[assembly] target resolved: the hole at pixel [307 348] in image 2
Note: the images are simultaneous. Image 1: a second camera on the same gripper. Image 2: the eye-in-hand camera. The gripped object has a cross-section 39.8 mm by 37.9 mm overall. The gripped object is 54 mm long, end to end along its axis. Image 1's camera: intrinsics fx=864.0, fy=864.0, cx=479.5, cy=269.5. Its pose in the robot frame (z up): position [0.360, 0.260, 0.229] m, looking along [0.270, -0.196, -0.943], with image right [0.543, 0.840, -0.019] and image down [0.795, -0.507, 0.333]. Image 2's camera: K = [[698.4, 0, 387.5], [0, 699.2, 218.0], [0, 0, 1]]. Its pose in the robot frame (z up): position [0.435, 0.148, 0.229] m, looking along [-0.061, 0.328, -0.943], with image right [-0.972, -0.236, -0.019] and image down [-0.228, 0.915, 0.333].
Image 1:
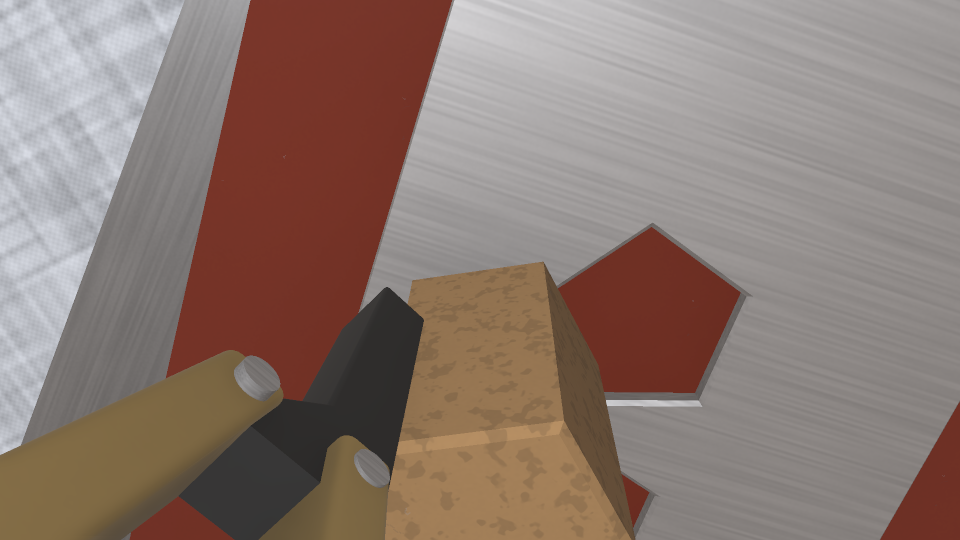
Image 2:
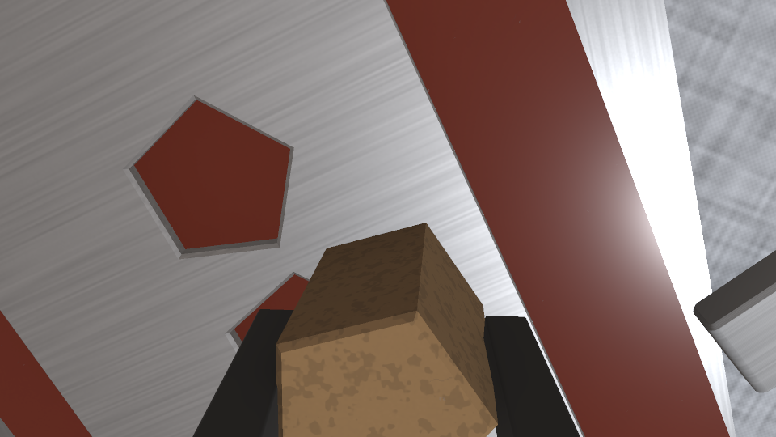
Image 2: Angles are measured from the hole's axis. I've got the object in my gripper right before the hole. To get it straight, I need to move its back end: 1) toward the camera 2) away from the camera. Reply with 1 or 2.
2

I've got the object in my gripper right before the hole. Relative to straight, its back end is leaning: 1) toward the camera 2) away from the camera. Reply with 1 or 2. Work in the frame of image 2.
1

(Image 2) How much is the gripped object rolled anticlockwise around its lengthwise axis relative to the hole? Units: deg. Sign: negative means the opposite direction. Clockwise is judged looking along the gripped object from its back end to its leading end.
-27

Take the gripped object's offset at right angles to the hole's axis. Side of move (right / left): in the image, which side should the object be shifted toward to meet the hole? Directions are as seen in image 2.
Left

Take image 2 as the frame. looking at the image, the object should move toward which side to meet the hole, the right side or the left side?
the left side

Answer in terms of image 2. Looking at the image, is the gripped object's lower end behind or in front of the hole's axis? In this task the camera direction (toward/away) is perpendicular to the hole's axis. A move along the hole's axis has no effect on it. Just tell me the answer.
In front

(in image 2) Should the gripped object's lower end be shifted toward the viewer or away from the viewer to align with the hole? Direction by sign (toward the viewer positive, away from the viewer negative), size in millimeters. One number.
-24
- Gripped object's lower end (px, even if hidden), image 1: (491, 346)
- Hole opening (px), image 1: (645, 327)
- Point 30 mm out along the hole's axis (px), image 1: (673, 395)
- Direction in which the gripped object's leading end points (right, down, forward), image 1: [0.01, -0.41, 0.91]
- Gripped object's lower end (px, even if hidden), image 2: (396, 298)
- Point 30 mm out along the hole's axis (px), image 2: (291, 414)
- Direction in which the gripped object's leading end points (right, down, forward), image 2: [0.08, -0.27, 0.96]
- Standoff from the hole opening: 13 mm
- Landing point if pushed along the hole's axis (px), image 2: (396, 277)
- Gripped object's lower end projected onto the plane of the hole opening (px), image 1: (492, 321)

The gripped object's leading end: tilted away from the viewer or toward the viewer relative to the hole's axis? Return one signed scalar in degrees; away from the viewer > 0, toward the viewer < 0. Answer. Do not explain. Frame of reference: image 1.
-5

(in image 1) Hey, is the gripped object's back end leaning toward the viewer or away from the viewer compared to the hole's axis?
Away
